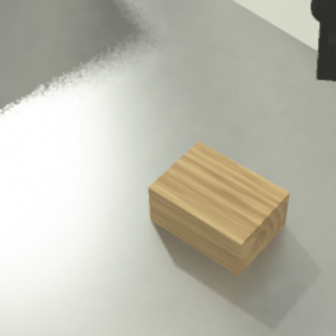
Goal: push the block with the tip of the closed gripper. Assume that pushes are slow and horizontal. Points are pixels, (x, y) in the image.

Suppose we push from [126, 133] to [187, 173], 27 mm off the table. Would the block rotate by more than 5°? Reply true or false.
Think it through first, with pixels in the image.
In the image, it goes mostly right.
The center of mass is at [218, 206]. Projected to the push's height, it's at [218, 194].
The push's line passes through the center of mass.
Pushing right, through the center of mass, slides it with almost no turn.
Answer: false
